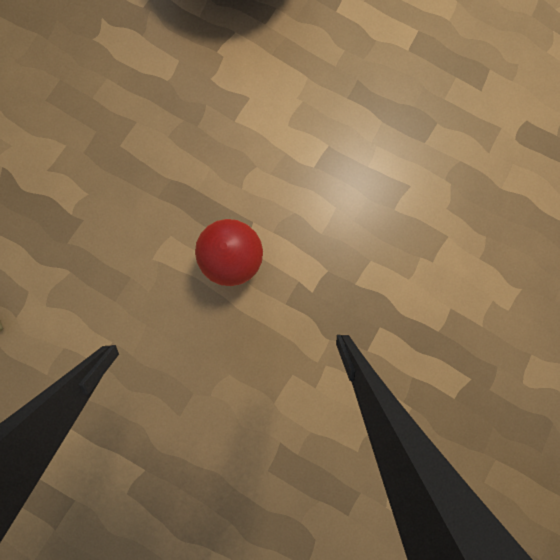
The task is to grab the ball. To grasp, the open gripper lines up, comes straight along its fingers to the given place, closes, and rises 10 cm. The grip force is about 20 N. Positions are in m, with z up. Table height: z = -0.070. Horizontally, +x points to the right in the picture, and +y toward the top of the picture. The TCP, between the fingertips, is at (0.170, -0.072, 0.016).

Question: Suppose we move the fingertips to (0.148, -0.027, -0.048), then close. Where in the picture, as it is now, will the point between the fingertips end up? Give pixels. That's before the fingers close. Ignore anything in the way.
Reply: (212, 256)

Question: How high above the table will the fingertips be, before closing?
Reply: 0.022 m

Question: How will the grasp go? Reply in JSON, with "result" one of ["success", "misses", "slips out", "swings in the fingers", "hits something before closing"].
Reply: {"result": "success"}

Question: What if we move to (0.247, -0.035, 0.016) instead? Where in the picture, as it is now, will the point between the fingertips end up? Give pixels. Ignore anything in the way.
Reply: (421, 248)

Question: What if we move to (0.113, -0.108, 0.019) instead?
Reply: (61, 449)
